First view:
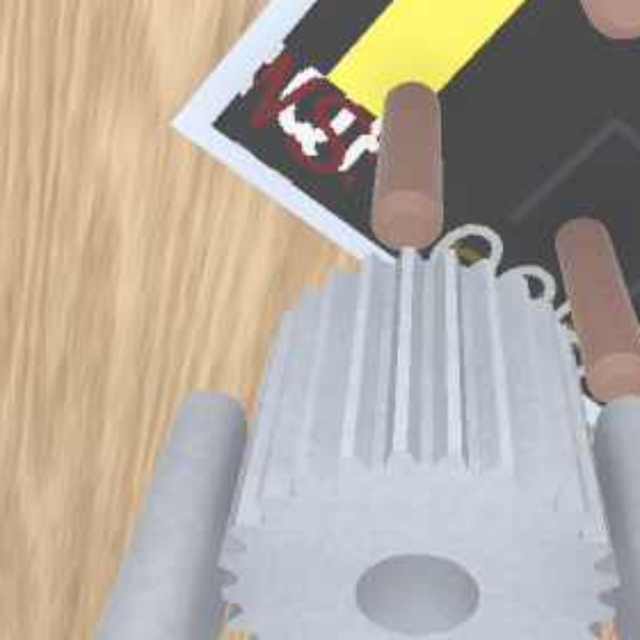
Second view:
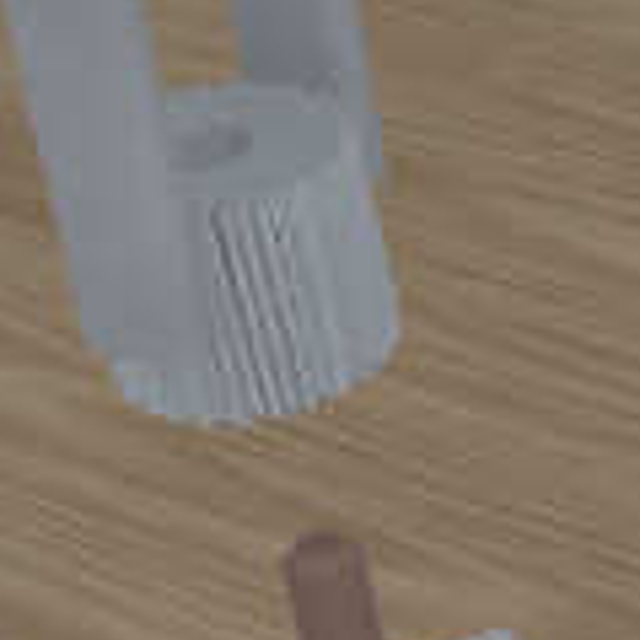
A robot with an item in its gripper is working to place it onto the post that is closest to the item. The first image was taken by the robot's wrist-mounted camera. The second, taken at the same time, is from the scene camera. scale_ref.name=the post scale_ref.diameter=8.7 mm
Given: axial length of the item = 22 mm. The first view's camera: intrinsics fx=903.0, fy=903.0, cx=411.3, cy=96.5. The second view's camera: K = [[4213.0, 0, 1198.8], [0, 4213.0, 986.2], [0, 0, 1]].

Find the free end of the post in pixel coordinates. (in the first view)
(406, 229)

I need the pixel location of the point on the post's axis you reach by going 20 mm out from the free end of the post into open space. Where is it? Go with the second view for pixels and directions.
(280, 377)

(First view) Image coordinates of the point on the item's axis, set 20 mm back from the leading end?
(417, 565)

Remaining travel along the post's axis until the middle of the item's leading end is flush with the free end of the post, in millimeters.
24 mm

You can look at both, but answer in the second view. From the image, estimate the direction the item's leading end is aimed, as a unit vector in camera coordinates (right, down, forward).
[0.09, 0.77, 0.63]

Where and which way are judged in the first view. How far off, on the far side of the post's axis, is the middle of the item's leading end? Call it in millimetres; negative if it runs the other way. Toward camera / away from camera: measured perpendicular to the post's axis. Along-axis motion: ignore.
0

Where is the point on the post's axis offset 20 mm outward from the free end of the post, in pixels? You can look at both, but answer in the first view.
(401, 339)

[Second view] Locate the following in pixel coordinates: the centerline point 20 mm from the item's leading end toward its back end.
(211, 171)

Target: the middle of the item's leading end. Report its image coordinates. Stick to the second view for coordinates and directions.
(259, 349)

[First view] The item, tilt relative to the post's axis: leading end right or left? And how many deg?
0 deg

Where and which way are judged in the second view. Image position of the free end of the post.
(319, 542)

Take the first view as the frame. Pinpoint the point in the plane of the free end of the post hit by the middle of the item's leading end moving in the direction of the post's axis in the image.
(423, 231)

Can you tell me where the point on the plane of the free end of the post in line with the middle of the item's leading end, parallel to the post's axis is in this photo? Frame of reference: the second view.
(307, 552)

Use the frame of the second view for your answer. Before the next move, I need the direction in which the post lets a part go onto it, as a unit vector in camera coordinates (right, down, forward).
[0.06, 0.76, 0.65]

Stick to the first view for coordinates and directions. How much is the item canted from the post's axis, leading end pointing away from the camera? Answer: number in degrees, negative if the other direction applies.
-2

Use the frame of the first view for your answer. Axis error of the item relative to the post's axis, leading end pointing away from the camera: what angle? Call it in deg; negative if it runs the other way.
-2

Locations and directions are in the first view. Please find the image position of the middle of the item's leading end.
(421, 372)
